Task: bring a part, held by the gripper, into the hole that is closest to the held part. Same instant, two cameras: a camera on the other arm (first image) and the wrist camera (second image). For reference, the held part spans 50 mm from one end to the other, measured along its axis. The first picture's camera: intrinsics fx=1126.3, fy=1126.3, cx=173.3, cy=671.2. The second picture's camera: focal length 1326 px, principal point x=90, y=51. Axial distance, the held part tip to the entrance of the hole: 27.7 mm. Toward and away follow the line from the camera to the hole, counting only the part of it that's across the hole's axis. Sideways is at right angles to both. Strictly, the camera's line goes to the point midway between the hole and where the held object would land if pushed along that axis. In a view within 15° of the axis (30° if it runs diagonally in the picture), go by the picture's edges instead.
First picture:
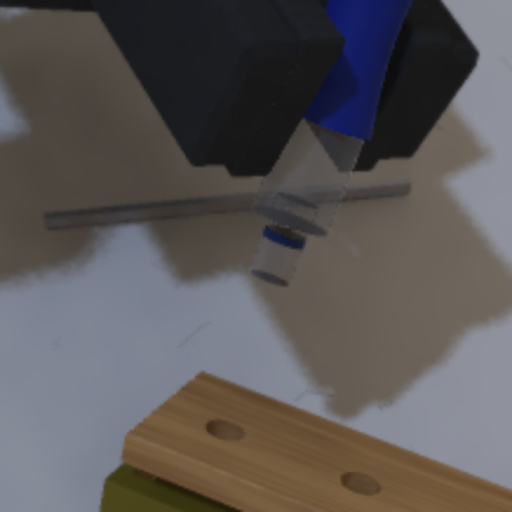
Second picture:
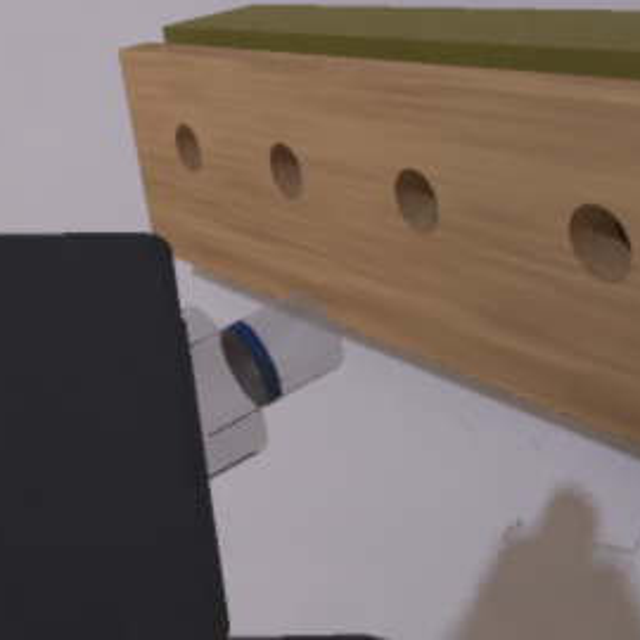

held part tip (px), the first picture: x=269, y=278
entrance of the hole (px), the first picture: x=225, y=430
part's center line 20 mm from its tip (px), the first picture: x=317, y=144
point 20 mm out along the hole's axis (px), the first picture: x=251, y=320
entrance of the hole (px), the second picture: x=599, y=243
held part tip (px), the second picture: x=319, y=327
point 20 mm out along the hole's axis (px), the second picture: x=411, y=312
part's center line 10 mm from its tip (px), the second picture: x=210, y=384
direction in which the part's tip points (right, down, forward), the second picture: [0.88, -0.37, 0.29]
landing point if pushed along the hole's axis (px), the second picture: x=585, y=232
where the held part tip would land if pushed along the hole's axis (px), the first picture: x=231, y=435

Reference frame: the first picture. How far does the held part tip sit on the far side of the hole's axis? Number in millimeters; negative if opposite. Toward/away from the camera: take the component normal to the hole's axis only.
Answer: -1.2

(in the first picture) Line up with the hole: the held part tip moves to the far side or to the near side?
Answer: far side

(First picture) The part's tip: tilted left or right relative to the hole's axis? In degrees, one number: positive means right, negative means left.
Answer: -6

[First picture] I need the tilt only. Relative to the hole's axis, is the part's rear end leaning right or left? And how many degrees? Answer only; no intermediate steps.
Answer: 6° right

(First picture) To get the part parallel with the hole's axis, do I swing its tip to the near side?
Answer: no

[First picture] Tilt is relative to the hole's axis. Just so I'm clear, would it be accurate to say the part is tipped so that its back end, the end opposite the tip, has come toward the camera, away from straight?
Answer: No

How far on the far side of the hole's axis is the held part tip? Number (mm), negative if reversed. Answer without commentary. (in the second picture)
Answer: 1.1
